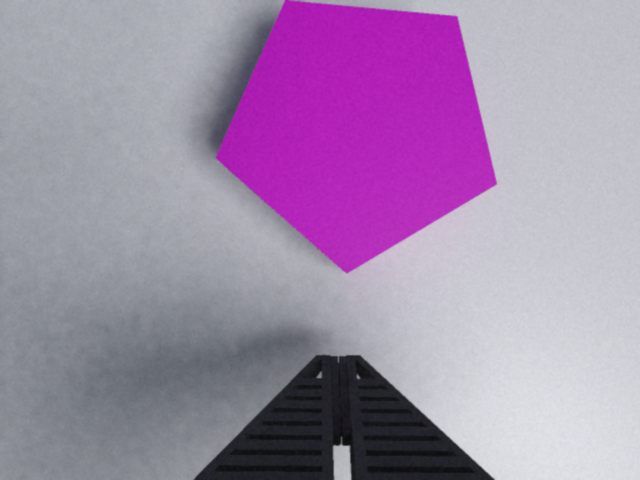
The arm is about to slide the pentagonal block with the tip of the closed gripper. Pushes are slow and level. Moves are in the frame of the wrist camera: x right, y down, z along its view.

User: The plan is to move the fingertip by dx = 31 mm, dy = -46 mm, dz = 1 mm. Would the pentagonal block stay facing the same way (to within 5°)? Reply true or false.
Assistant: false

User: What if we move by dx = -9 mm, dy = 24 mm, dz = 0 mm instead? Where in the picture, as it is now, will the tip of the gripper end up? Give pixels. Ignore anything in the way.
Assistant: (308, 442)
